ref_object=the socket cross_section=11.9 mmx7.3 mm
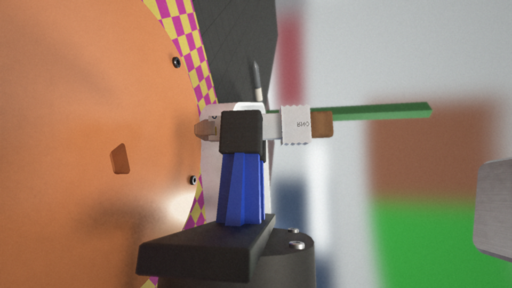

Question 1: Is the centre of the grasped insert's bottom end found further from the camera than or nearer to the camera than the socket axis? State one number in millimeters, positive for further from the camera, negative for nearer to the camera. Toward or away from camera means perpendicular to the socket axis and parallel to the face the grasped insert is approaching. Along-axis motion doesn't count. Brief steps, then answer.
Tip at [195, 129], socket at [119, 160]
Gap along the axis ≈ 15.5 mm
Pushed straight in, it lands at [165, 130]
Its miss has a component of 45.6 px further from the camera
Scale that way ≈ 1.68 px/mm
Offset = 45.6 / 1.68 = 27.1 mm
Answer: 27.1

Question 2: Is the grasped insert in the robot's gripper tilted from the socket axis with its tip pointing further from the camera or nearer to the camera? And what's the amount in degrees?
12° nearer

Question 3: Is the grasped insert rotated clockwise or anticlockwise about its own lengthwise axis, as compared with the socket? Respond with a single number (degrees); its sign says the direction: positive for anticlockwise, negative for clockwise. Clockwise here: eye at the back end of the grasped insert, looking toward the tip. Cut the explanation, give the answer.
-19

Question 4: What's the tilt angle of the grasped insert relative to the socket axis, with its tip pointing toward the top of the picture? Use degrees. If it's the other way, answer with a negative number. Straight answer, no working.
-1

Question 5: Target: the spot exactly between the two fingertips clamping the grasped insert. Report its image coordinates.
[246, 121]

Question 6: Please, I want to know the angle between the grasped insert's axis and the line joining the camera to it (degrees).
74

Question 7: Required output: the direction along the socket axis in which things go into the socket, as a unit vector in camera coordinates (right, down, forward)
[-0.98, 0.02, 0.21]
